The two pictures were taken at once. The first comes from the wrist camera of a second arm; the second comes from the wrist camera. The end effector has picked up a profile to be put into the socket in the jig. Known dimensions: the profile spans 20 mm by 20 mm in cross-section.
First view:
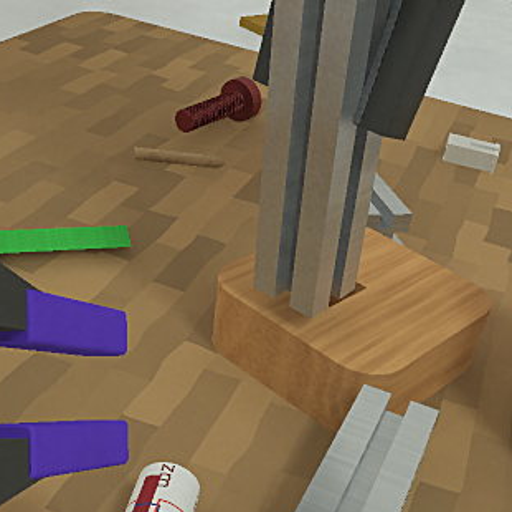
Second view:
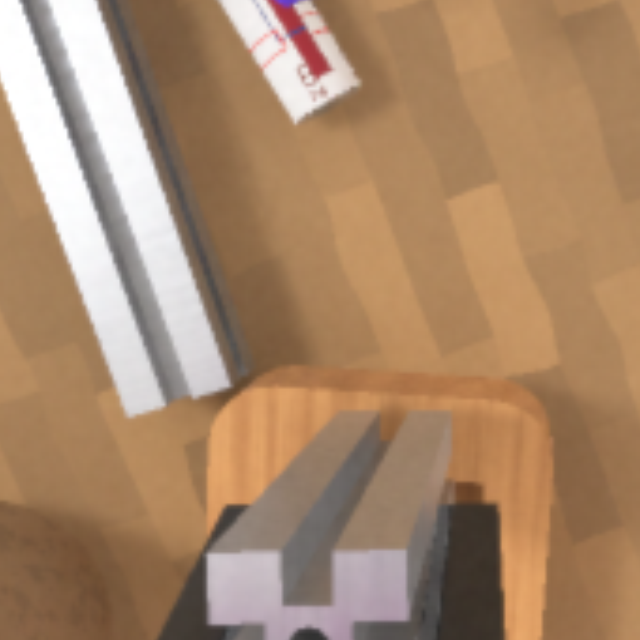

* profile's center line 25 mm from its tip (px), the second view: [381, 497]
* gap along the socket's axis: 6.3 mm
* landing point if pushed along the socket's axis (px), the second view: [400, 456]
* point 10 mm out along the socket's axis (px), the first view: [324, 252]
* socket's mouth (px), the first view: [319, 283]
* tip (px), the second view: [396, 465]
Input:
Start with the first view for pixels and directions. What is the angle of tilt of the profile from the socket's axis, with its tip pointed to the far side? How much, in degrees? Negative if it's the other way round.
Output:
3
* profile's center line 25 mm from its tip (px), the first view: [315, 204]
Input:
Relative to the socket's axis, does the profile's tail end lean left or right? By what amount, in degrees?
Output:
2 deg left
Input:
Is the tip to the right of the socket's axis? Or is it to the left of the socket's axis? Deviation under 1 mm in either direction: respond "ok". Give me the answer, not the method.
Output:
left
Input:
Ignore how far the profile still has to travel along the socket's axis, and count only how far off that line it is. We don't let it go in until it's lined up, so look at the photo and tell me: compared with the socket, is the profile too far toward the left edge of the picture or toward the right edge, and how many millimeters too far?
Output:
Toward the left edge, 3.8 mm
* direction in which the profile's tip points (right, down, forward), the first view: [-0.11, 0.73, 0.68]
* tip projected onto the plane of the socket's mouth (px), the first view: [300, 307]
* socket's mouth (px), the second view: [426, 533]
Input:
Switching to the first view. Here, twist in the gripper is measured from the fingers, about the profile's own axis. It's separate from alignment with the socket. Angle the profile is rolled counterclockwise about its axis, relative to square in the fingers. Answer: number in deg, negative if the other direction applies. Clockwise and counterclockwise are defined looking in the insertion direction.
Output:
0
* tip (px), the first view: [304, 287]
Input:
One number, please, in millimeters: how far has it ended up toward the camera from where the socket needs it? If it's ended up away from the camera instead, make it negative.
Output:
+14.9 mm
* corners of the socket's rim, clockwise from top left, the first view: [269, 278], [315, 258], [367, 287], [323, 310]
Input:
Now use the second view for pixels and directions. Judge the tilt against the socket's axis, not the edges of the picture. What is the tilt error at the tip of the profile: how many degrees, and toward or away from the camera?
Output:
3° away from the camera
